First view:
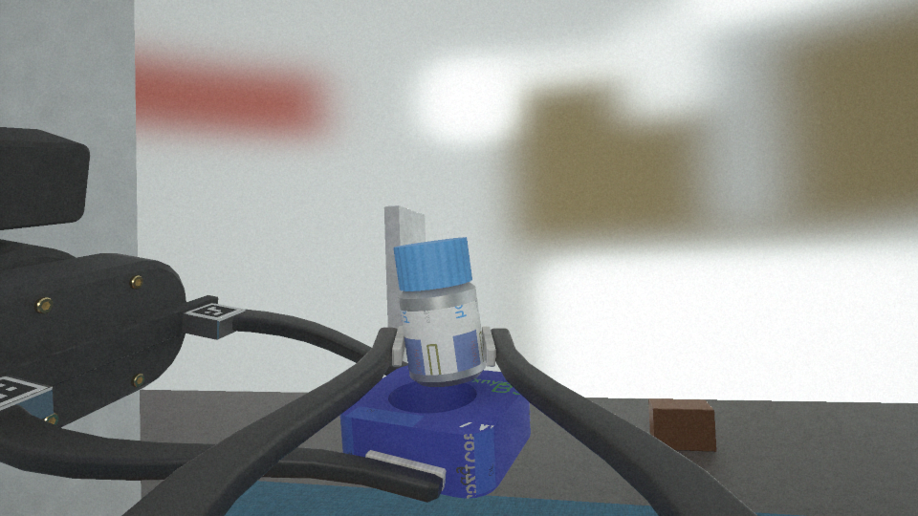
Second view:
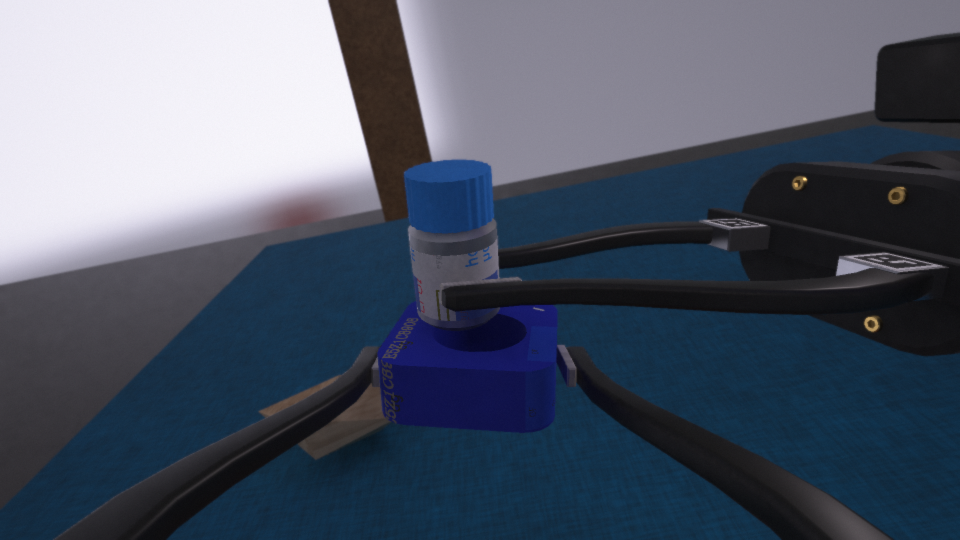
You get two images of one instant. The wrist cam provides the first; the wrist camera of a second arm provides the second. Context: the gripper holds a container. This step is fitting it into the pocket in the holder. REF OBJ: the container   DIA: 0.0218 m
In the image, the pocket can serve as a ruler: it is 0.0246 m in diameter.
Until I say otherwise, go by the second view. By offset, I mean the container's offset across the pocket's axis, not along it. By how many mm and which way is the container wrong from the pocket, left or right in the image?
5.1 mm left

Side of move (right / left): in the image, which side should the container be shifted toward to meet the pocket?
Right

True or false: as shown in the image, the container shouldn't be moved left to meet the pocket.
True

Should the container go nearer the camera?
Yes

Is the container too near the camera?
No

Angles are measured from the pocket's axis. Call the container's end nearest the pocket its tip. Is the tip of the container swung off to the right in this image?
Yes.

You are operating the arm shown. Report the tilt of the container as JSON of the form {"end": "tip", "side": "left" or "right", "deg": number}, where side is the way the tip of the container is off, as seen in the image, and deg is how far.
{"end": "tip", "side": "right", "deg": 2}

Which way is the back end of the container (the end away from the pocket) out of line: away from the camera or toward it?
Toward it

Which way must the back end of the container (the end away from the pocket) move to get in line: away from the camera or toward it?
Away from the camera
